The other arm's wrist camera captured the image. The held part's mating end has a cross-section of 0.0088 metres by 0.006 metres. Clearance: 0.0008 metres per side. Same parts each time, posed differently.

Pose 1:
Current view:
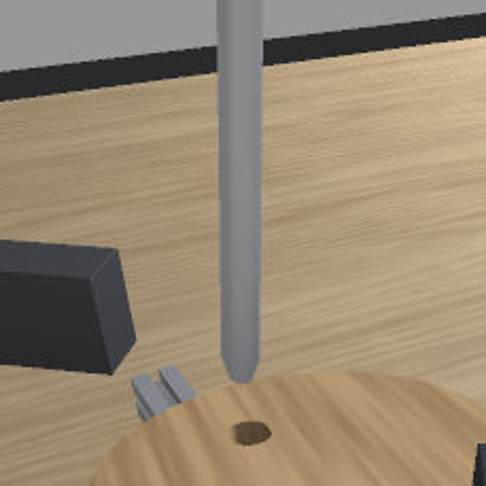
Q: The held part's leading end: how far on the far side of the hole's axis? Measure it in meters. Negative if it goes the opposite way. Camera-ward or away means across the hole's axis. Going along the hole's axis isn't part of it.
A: 0.000
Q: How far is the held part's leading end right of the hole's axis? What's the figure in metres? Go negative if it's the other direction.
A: 0.000
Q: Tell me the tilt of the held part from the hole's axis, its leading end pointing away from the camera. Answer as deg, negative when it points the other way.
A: -2

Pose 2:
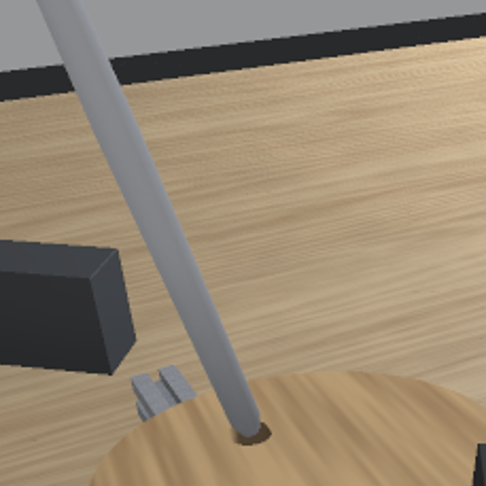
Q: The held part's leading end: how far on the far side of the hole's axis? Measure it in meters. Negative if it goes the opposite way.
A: 0.000
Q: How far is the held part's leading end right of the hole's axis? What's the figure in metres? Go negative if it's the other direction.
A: 0.000
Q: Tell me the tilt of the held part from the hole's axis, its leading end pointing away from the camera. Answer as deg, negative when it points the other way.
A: +15

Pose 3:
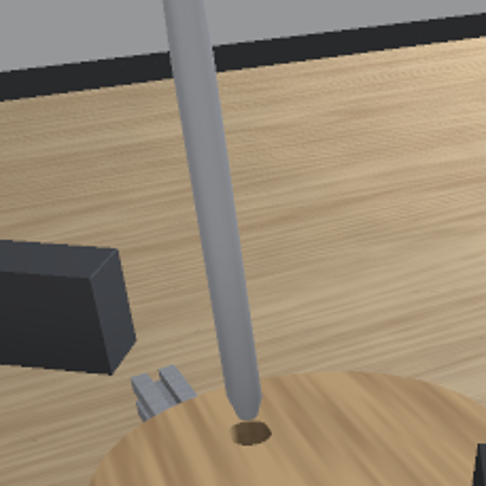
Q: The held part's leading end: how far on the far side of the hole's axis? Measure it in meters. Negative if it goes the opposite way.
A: 0.000
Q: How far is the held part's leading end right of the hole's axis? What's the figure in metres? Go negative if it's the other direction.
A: 0.000
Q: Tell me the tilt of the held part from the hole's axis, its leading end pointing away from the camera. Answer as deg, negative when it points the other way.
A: 0

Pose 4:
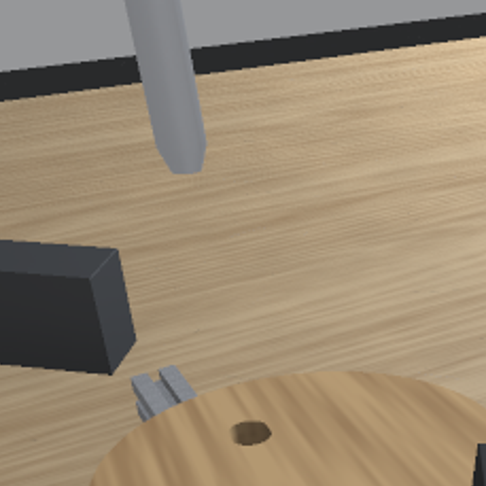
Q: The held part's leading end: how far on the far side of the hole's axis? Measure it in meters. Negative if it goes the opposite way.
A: -0.001
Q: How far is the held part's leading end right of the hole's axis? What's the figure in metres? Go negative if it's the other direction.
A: -0.004
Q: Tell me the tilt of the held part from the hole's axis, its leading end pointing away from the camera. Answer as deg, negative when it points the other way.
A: +1
